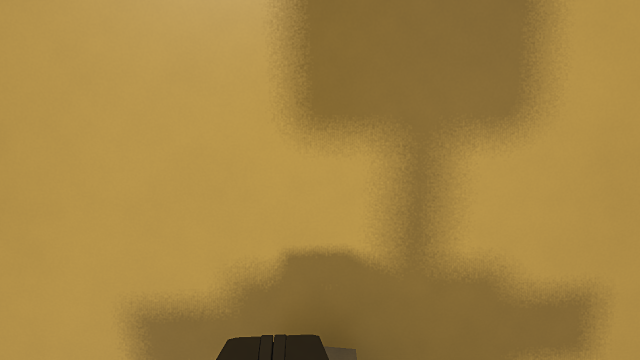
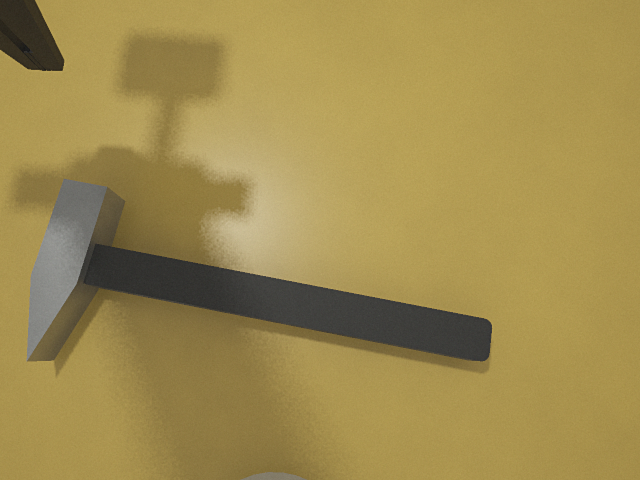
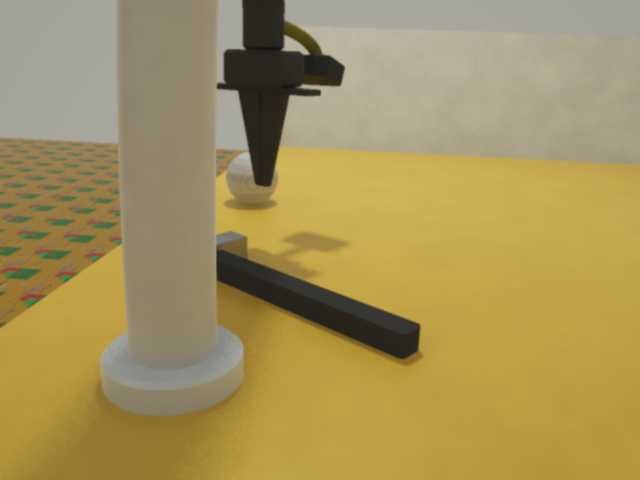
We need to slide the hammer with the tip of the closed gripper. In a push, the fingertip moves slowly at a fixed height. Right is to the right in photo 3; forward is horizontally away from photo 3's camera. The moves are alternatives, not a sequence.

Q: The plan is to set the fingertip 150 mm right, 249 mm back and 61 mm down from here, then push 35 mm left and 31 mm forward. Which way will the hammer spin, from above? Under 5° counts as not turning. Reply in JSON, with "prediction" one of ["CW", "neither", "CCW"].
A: {"prediction": "neither"}

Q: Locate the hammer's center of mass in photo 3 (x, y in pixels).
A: (217, 259)

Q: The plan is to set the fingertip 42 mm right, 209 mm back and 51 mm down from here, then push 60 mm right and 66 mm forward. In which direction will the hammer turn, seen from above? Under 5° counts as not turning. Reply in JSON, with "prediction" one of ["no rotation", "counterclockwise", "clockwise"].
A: {"prediction": "counterclockwise"}

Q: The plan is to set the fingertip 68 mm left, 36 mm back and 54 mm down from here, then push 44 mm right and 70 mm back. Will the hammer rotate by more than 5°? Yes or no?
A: No

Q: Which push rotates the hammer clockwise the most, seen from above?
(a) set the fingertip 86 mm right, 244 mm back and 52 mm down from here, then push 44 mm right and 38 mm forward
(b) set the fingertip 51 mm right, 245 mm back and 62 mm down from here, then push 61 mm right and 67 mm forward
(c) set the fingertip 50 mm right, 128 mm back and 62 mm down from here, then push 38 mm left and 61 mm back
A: (c)
